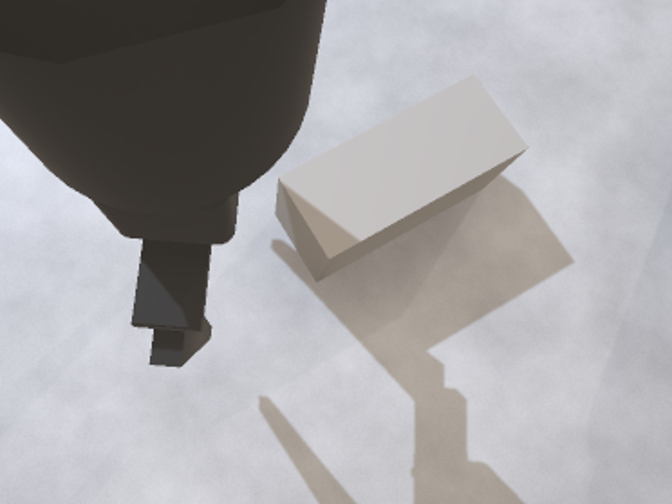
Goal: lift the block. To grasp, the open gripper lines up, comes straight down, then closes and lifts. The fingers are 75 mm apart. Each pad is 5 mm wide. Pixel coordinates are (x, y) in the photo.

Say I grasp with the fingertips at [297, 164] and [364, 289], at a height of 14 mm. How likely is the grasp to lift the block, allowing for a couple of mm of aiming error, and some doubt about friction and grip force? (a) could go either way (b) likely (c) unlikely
b
